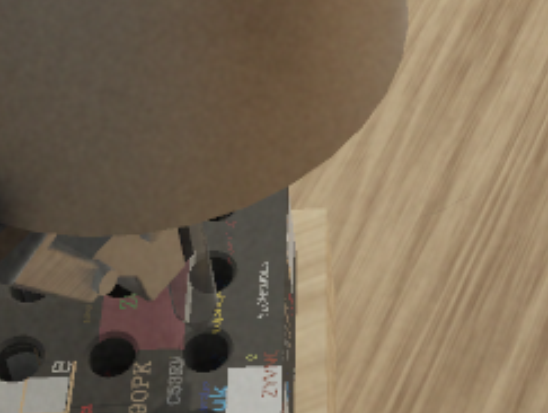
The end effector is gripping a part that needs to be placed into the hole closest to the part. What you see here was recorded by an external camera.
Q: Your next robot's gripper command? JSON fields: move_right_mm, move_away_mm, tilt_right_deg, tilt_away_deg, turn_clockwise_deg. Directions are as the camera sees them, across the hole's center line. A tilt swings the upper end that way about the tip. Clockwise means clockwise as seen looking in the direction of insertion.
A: {"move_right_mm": 0.2, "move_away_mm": 0.2, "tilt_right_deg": 0, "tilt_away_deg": 0, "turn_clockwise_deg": 0}
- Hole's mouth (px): (205, 349)
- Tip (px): (200, 328)
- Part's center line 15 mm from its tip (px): (190, 280)
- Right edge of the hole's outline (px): (228, 344)
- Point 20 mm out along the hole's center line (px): (193, 287)
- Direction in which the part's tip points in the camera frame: [0.04, 0.77, 0.64]
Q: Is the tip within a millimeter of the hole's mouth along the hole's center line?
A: No
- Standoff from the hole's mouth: 7.4 mm
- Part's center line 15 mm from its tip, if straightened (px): (190, 280)
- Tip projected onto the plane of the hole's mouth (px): (204, 350)
